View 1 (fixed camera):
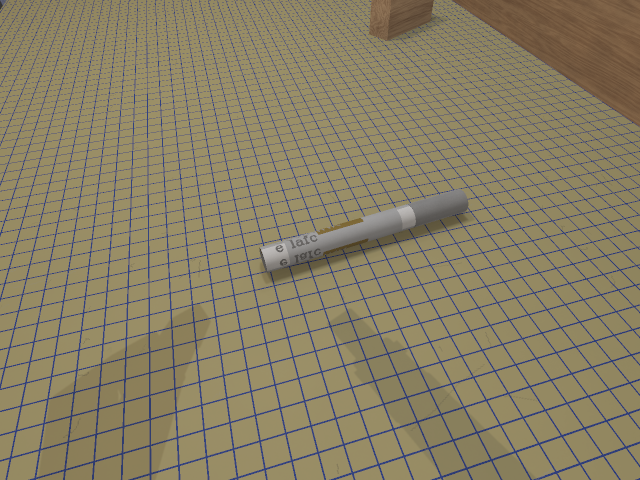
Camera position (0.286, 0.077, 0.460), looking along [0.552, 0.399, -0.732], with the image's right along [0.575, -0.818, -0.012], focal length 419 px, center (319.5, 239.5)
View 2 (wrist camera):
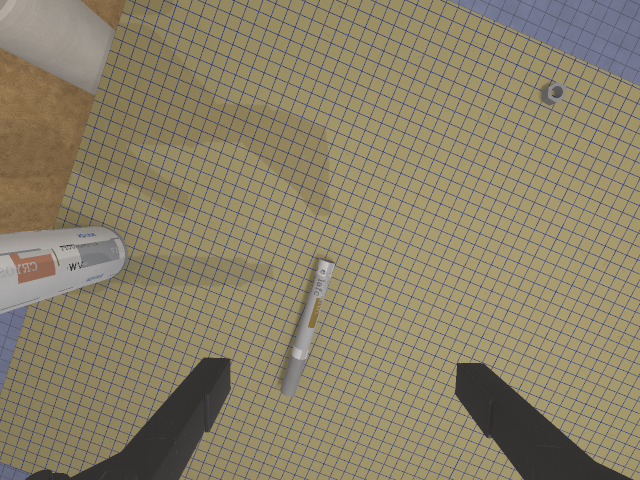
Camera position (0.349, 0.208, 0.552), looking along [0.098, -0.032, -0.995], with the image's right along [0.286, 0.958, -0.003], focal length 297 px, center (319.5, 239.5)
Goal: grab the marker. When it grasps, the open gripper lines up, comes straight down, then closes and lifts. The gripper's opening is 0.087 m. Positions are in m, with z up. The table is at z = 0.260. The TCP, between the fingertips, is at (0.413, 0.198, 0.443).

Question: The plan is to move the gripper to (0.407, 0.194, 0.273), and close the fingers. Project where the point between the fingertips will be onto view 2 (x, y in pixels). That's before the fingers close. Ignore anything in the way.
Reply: (324, 272)

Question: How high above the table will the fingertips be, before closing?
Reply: 0.013 m

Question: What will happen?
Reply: It slips out of the fingers as they lift.

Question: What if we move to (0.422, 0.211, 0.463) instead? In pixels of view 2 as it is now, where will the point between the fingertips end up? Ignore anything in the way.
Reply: (394, 427)

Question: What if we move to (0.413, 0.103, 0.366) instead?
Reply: (195, 349)

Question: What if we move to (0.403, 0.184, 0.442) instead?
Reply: (302, 361)

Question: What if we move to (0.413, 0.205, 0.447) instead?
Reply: (363, 376)
